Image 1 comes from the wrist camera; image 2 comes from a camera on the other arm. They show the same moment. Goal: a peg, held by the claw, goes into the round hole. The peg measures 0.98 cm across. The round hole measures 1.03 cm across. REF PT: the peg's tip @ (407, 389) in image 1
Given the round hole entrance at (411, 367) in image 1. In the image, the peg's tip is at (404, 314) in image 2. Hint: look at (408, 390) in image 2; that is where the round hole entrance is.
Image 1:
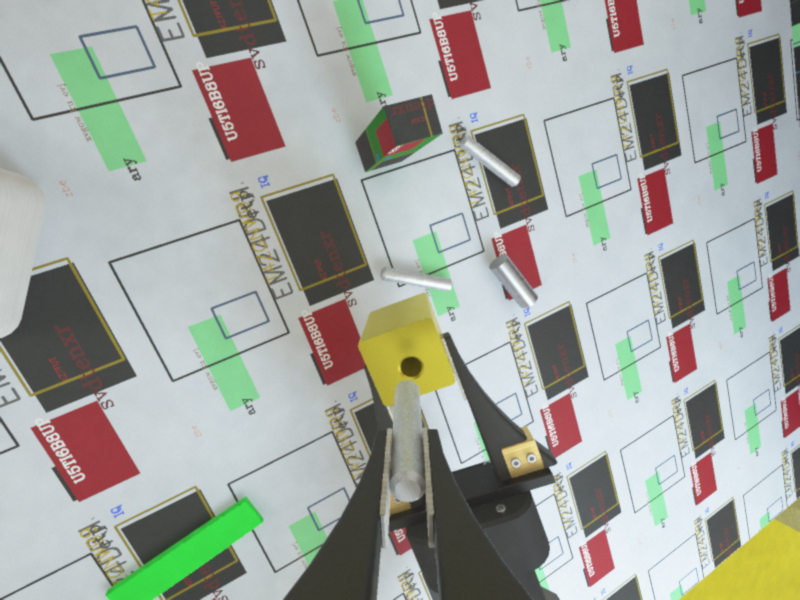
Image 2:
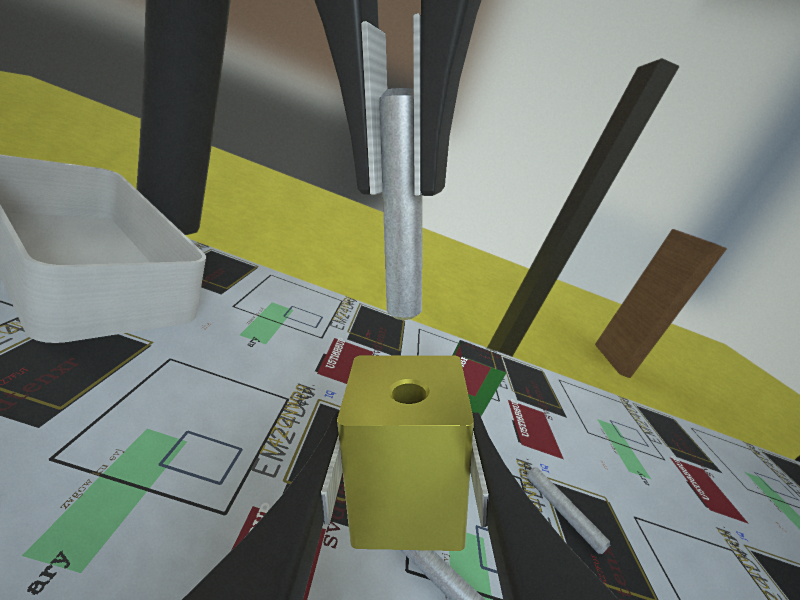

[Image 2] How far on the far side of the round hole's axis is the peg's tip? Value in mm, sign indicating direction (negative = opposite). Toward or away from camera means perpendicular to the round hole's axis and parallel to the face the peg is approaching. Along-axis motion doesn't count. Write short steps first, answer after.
Image 2: tip at (404, 314), round hole at (408, 390)
Image 1: tip at (407, 389), round hole at (411, 367)
Let g be the gap along the axis, d the offset away from image 2's camera, and s the offset to the right in image 2
s ≈ -0.9 mm
In image 2 it looks 20.6 mm out along the axis: 0.81 g + 0.59 d = 20.6
In image 1 it looks 8.4 mm out along the axis: 0.42 g - 0.84 d - 0.33 s = 8.4
Solving: g = 23.8 mm, d = 2.3 mm
=> 2.3
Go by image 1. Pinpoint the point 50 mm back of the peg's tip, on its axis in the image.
(407, 476)
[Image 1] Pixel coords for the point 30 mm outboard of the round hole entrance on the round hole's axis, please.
(411, 400)
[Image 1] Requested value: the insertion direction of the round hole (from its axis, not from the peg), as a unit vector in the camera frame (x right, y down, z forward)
[0.02, -0.25, 0.97]
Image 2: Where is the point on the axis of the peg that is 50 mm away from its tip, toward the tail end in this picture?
(401, 115)
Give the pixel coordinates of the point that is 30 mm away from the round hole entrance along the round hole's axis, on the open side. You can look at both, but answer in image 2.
(407, 297)
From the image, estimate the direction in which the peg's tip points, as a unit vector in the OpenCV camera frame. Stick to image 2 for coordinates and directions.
[0.02, 0.92, 0.39]
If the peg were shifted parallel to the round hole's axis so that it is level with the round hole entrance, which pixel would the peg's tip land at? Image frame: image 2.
(405, 386)
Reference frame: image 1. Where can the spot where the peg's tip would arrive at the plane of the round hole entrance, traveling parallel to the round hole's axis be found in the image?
(407, 364)
